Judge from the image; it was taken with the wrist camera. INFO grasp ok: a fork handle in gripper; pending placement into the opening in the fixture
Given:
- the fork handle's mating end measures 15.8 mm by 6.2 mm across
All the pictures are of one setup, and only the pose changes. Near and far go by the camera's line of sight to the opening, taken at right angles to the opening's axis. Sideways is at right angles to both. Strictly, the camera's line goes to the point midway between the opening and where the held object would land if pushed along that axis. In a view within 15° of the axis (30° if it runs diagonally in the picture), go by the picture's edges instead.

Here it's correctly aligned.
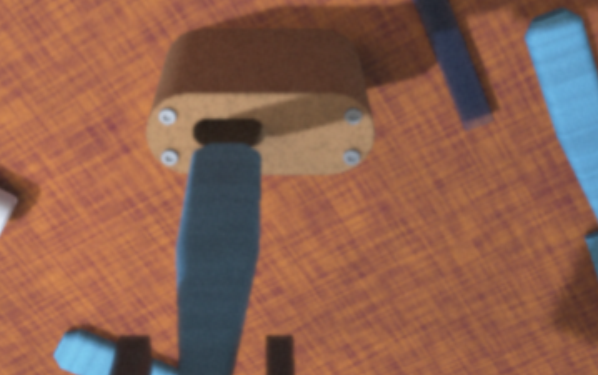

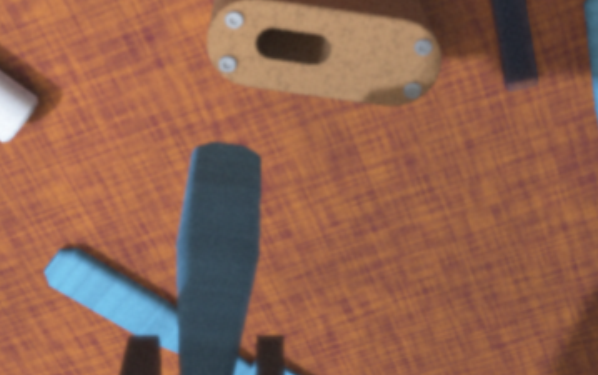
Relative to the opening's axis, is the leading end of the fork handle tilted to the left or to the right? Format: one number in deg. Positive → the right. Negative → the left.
0

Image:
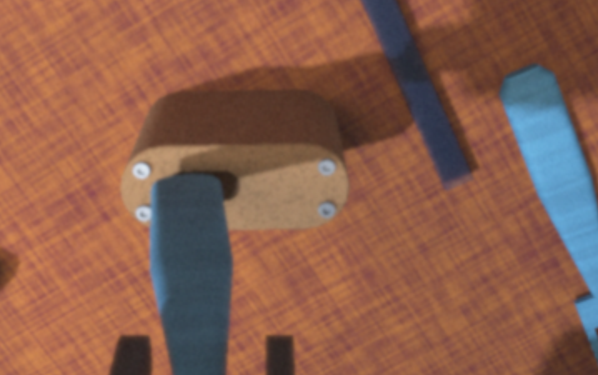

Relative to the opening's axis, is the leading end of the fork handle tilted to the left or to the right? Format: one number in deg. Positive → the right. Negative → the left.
-7

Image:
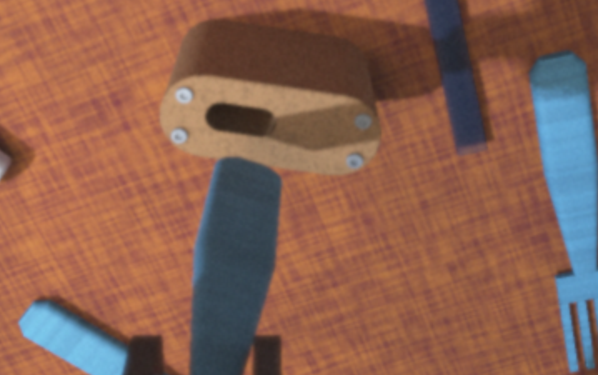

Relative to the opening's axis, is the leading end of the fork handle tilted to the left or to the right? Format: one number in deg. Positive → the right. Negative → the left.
2

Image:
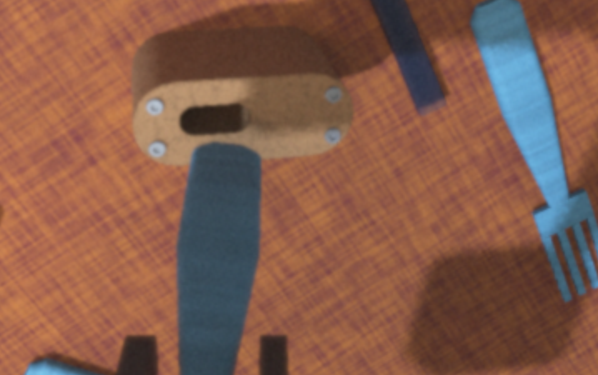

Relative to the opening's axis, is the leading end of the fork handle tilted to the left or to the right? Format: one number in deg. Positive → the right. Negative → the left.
10

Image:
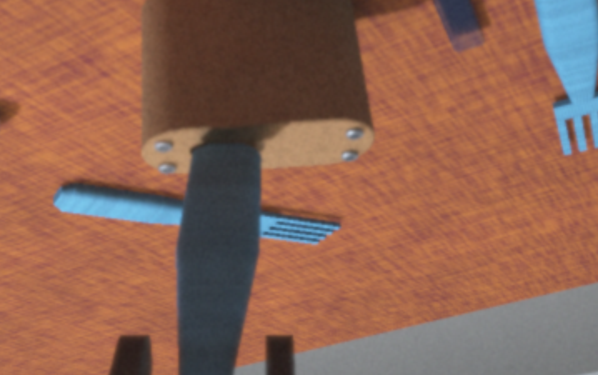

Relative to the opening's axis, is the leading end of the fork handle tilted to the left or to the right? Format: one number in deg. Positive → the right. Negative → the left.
5

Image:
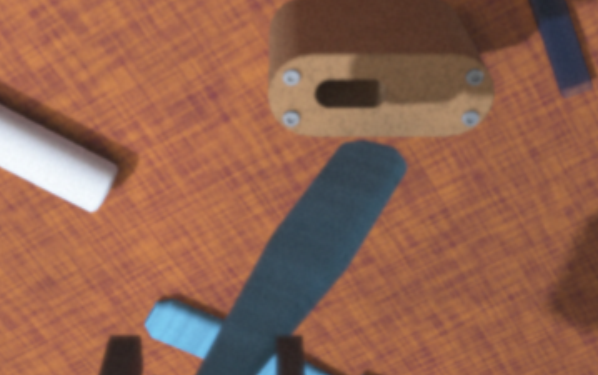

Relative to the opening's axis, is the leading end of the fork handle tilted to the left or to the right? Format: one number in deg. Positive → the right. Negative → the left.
27

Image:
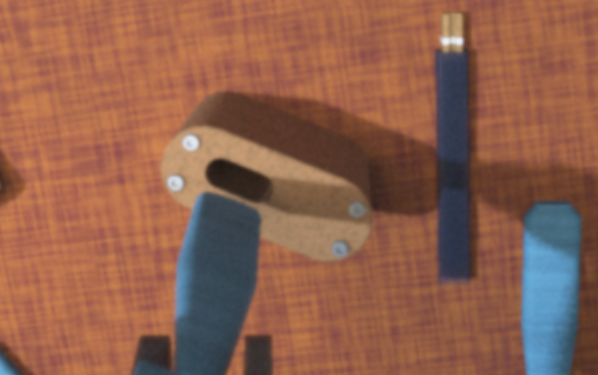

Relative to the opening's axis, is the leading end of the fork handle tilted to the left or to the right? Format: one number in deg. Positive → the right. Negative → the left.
-4
